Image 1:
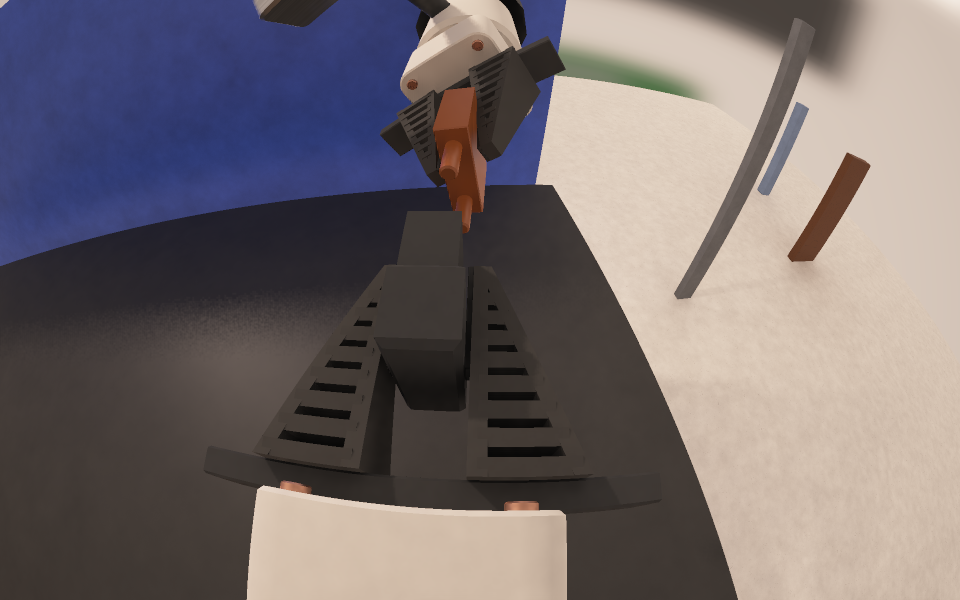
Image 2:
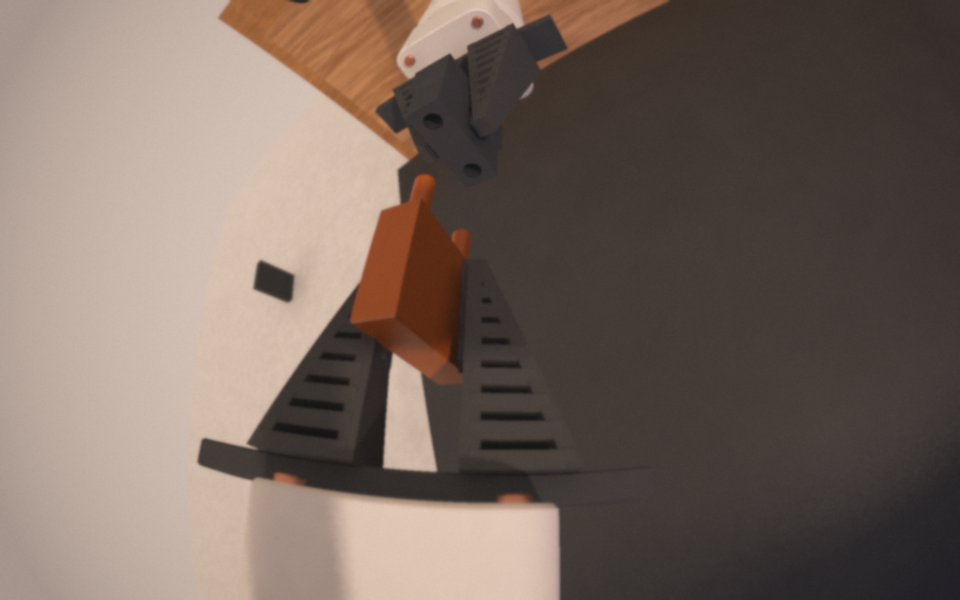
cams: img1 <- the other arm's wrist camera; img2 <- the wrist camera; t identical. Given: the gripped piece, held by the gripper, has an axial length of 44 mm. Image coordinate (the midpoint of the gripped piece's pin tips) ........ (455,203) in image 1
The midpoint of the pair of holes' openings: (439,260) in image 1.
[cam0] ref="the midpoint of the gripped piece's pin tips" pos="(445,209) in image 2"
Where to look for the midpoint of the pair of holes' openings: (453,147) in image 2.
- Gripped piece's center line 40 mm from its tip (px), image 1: (466,134)
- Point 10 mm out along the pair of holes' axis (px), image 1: (442,232)
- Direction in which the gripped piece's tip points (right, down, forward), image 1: [-0.06, 0.83, -0.55]
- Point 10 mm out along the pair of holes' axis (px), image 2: (450,166)
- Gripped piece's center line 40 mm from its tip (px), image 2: (423,340)
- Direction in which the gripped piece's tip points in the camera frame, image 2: [0.07, -0.86, 0.51]
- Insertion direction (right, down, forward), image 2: [0.03, -0.85, 0.53]
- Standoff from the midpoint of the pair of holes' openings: 25 mm
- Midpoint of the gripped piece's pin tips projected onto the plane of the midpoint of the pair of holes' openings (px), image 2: (452,156)
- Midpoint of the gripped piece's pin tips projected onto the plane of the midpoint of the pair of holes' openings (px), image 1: (449,267)

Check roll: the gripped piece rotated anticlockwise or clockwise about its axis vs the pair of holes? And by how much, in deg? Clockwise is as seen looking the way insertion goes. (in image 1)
Clockwise, 8°

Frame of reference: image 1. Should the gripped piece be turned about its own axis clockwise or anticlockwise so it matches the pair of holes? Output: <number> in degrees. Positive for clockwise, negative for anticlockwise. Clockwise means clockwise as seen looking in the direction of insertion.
-8

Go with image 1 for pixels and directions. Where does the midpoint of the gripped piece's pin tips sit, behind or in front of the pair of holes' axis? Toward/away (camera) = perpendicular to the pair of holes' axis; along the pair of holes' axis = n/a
Behind

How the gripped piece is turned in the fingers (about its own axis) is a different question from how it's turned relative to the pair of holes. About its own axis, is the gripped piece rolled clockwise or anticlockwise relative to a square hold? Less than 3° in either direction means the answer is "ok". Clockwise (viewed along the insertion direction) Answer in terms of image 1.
Anticlockwise

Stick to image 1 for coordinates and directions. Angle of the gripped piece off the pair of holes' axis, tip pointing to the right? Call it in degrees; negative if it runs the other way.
-2
